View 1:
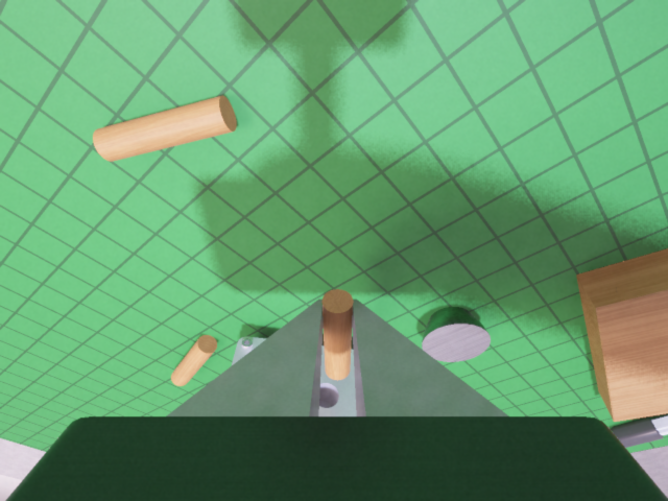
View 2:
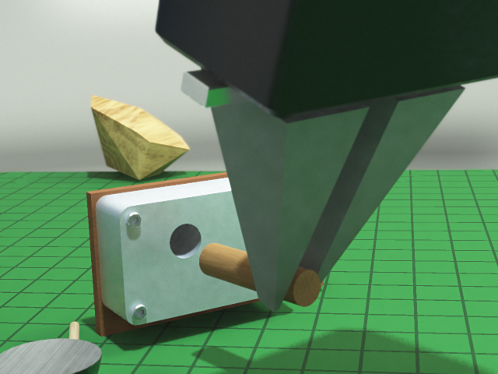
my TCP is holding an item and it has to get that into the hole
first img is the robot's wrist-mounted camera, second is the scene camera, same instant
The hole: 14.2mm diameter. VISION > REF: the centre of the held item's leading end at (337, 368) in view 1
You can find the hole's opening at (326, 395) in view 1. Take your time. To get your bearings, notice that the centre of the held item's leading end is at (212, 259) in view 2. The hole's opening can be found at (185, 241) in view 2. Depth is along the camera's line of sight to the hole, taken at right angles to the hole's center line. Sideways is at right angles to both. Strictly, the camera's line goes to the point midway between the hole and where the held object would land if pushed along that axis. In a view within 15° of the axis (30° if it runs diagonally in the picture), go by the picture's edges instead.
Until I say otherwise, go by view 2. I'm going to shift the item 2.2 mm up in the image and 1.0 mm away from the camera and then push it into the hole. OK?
Not yet. Tilt the item's back end 5° down in the image and 8° towards the camera, pivoting on its leading end. Then make that move, and slide it straight in.
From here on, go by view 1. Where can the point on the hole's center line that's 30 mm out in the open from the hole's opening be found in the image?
(334, 366)
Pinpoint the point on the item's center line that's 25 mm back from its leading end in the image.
(337, 339)
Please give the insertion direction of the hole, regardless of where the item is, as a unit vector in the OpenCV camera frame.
[-0.16, 0.72, 0.68]
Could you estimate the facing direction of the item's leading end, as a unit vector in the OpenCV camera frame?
[0.00, 0.73, 0.68]
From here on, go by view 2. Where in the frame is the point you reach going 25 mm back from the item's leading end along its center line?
(255, 272)
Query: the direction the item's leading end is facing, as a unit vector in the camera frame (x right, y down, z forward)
[-0.64, -0.13, 0.76]
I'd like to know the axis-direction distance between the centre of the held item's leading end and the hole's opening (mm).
26.1 mm
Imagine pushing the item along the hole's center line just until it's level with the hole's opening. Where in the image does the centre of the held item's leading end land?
(181, 245)
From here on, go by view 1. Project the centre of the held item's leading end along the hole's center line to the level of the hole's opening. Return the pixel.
(329, 393)
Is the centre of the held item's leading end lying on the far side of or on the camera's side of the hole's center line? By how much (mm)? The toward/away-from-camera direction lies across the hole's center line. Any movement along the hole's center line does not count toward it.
far side, 1.8 mm
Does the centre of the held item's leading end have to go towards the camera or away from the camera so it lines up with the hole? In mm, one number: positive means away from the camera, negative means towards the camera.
-1.8
